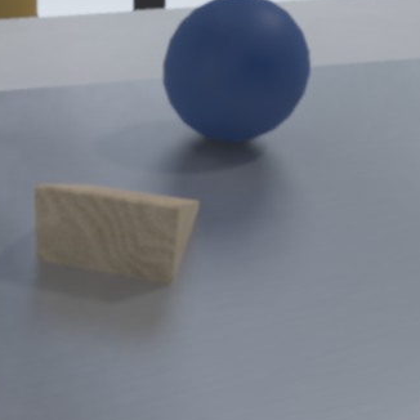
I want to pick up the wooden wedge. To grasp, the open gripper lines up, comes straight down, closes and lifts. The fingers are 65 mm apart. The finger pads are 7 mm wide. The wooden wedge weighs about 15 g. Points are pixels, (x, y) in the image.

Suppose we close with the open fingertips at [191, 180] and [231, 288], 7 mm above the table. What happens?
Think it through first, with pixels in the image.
Way in: clear.
The fingers overlap it by 3 mm from their tips.
They meet a corner or a slope.
That's too steep for friction to hold.
Answer: It slips out as the fingers close.
